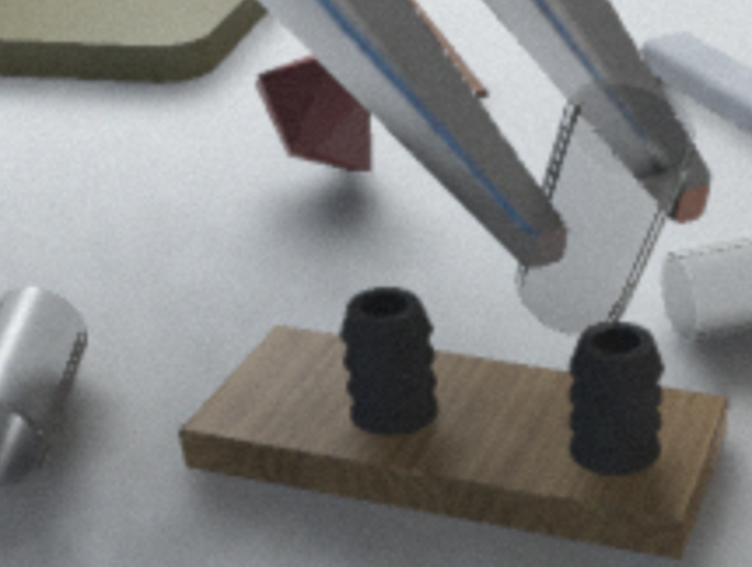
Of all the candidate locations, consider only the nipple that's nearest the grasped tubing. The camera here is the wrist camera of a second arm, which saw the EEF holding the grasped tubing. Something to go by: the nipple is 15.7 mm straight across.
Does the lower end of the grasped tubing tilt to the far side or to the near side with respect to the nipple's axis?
far side
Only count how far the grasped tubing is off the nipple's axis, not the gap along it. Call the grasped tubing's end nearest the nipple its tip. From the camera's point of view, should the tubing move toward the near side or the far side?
Toward the near side.
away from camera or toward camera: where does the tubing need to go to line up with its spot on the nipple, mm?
toward camera, 1.6 mm
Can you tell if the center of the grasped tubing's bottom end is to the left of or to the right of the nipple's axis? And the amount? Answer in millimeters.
left, 7.0 mm
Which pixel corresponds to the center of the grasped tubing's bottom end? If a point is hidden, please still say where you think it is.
(572, 285)
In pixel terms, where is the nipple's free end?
(616, 340)
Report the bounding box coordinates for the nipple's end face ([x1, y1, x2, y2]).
[578, 321, 654, 361]
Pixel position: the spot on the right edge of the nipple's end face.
(654, 340)
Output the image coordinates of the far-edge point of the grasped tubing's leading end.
(579, 239)
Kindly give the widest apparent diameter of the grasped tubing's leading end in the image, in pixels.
118 px
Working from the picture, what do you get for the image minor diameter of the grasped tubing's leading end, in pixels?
94 px
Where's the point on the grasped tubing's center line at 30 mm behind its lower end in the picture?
(618, 163)
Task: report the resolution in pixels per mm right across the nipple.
6.2
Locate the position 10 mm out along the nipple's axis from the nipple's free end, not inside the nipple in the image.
(617, 285)
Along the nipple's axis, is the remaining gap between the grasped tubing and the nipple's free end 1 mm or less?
no
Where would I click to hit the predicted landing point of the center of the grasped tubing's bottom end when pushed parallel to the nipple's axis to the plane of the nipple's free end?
(572, 335)
